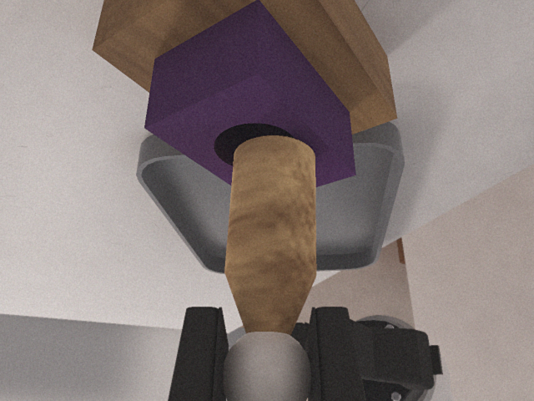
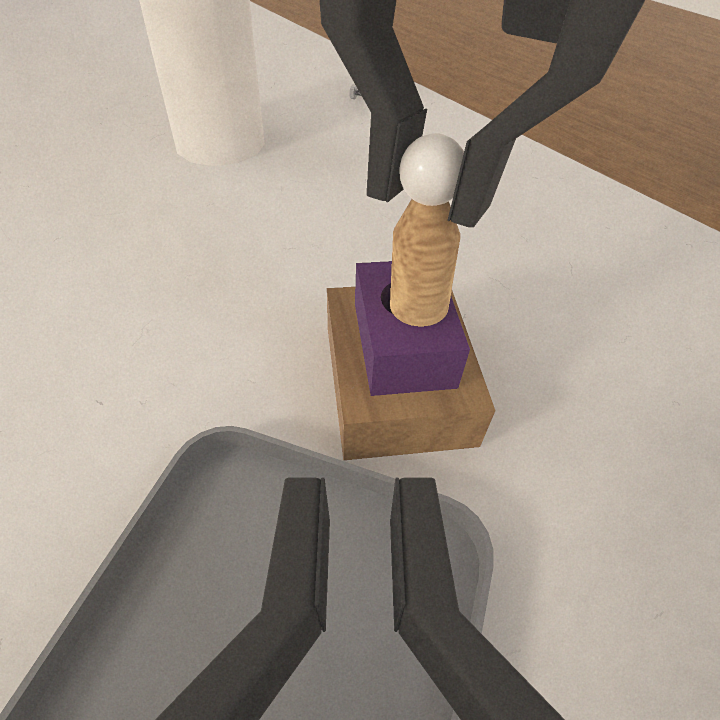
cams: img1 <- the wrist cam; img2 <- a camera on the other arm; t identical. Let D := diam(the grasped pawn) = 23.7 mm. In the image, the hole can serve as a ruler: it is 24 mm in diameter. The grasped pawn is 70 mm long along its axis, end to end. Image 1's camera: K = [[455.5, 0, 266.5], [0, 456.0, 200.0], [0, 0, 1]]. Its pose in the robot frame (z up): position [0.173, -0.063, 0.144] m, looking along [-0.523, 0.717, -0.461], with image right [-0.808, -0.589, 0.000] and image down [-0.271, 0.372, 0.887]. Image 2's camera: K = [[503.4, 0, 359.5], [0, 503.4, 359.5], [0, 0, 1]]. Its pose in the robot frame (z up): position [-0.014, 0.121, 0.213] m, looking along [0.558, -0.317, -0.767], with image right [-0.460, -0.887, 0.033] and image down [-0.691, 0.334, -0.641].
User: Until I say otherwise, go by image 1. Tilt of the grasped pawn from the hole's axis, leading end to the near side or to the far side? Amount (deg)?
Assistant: 2° to the near side
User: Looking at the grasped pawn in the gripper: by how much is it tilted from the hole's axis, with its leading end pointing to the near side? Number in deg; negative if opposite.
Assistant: 2
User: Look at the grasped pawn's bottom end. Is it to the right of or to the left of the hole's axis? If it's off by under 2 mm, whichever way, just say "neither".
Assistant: right
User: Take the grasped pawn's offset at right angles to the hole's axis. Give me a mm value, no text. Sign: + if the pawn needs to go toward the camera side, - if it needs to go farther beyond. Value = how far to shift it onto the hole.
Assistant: 3
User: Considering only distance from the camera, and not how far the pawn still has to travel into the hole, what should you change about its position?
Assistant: Move it closer to the camera
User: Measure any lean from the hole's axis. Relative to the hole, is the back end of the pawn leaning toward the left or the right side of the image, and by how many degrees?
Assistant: Toward the left side, 2 degrees
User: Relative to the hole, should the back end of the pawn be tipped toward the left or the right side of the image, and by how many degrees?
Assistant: Toward the right side, 2 degrees
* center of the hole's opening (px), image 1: (255, 148)
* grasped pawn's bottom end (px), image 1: (274, 156)
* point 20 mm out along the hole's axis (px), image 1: (254, 211)
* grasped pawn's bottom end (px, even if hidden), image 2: (419, 305)
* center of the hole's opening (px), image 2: (409, 298)
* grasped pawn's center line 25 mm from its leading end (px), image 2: (424, 257)
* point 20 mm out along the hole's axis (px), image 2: (415, 260)
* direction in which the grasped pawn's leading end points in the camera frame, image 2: [0.02, 0.63, 0.78]
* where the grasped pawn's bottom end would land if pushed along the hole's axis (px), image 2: (418, 307)
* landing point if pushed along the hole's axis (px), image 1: (274, 154)
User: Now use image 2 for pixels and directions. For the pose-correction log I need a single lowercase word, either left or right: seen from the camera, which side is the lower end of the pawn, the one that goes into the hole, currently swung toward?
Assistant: right
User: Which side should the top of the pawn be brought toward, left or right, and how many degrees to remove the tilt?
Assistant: Right, 3°
